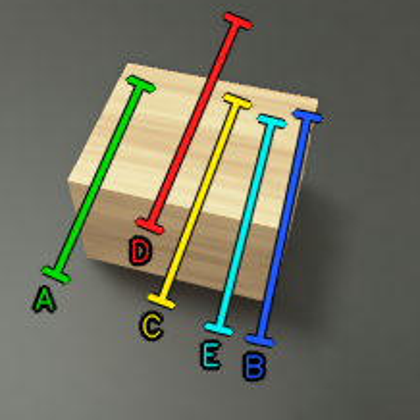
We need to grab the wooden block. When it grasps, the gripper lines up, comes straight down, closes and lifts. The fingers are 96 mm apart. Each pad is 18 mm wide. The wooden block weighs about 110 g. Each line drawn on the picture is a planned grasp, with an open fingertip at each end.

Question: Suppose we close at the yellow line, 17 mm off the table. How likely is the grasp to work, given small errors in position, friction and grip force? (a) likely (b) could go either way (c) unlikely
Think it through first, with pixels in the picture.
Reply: Open fingertips: (161, 300) and (237, 101)
Way in: clear.
The fingers overlap it by 27 mm from their tips.
Width at the pads: 57 mm
Once gripped, the pads press on it head-on.
Weight: about 110 g
Center of mass: (198, 180), 2 mm horizontally from the middle of where it's gripped
The pads can hold that.
Answer: a
